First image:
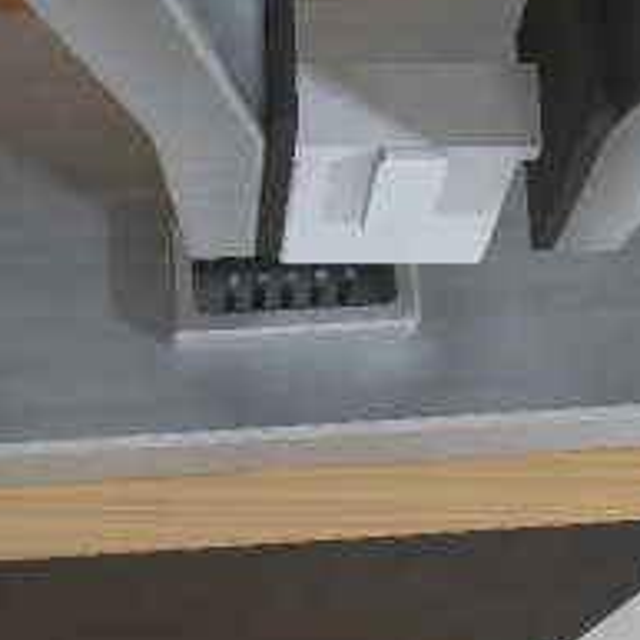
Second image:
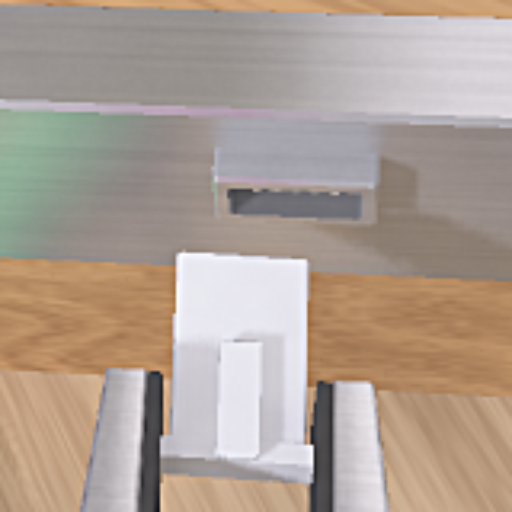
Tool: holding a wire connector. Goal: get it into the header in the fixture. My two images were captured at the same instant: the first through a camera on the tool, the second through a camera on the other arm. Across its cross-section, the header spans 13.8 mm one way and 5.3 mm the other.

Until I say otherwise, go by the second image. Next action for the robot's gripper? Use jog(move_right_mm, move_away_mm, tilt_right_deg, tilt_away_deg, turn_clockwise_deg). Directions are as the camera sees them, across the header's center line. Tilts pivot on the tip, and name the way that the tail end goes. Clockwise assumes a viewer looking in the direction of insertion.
jog(5.1, -0.7, -1, -4, -4)
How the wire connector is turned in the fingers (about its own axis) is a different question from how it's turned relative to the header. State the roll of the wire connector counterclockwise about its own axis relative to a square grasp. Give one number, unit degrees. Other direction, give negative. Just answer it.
-1
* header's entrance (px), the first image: (293, 271)
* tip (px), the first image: (378, 232)
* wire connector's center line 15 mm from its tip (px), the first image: (400, 146)
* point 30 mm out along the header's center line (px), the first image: (332, 134)
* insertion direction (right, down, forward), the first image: [-0.03, 0.26, 0.97]
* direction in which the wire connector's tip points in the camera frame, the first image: [-0.01, 0.32, 0.95]
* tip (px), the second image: (242, 263)
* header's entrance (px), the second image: (295, 204)
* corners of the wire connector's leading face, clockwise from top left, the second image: (178, 250), (308, 258), (305, 277), (177, 269)
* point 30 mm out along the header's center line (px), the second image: (285, 481)
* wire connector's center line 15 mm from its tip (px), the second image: (238, 405)
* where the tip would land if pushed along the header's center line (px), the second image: (245, 204)
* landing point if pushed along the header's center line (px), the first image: (368, 259)
